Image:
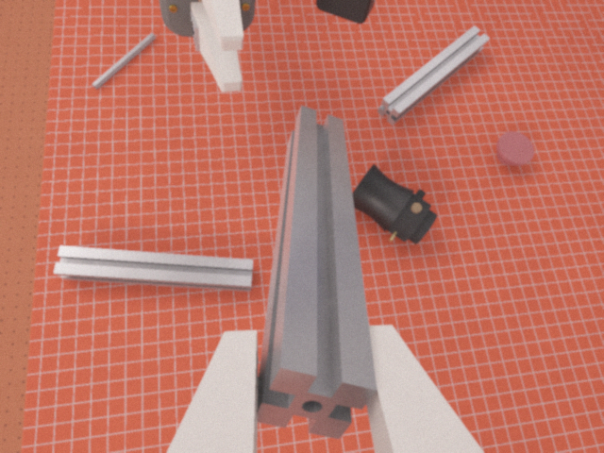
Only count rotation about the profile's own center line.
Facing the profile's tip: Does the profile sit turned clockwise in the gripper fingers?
no
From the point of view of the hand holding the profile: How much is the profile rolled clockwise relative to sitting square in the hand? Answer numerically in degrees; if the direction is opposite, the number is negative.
18
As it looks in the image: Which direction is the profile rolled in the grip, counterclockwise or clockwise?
clockwise
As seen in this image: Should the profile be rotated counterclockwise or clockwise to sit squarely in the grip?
counterclockwise
